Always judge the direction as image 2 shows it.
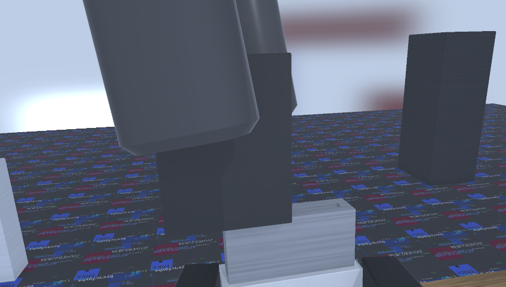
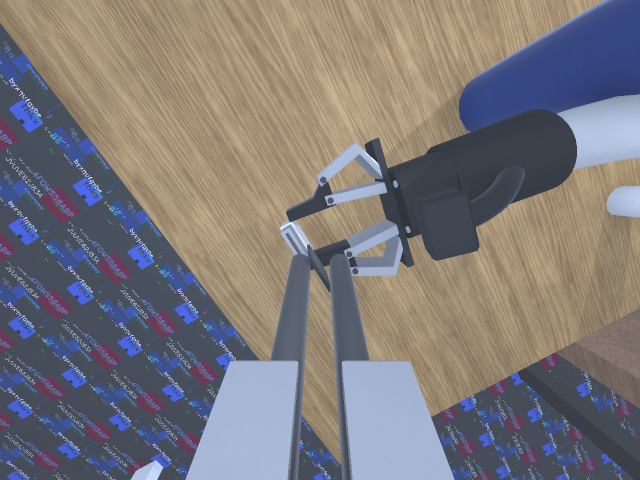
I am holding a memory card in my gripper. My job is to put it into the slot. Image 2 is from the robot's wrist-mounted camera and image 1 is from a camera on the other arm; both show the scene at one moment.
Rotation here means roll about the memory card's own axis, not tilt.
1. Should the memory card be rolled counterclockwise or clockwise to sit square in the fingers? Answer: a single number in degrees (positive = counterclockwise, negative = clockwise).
-30
